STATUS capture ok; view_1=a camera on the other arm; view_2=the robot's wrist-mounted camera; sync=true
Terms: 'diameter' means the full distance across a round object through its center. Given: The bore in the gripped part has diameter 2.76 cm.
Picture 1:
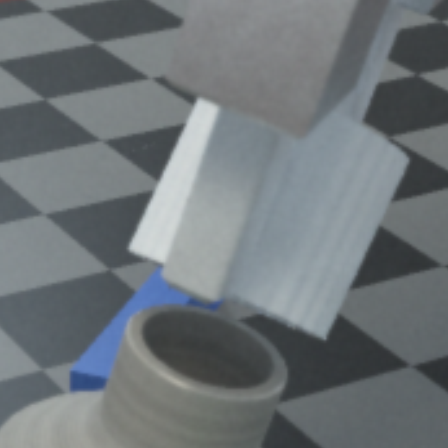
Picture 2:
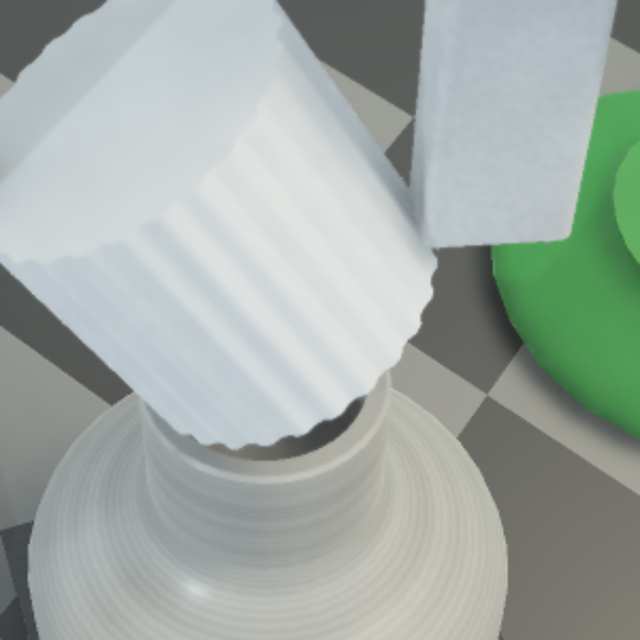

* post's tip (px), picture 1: (207, 348)
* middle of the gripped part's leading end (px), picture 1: (225, 294)
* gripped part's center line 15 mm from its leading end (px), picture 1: (267, 205)
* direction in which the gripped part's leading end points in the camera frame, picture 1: [-0.42, 0.91, 0.04]
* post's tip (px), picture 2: (263, 376)
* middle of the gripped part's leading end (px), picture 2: (283, 303)
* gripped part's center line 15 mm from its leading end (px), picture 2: (204, 211)
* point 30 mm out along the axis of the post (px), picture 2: (261, 159)
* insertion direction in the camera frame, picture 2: [0.04, 0.70, 0.71]
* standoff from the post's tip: 11 mm
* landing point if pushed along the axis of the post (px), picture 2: (283, 375)
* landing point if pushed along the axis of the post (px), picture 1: (203, 353)

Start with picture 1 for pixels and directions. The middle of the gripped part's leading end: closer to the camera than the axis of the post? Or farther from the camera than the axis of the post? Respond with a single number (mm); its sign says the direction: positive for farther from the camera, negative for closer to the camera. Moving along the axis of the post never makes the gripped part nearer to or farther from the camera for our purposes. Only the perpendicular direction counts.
-2

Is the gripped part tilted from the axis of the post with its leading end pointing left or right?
left

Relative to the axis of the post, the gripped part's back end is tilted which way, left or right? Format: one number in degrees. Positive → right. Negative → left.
5

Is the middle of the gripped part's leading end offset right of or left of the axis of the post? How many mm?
0 mm

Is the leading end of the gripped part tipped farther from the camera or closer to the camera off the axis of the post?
closer

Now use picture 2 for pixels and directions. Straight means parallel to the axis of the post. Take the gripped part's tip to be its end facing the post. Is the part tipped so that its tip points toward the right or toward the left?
Its tip points toward the right.

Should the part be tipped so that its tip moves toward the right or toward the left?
Its tip should move toward the left.
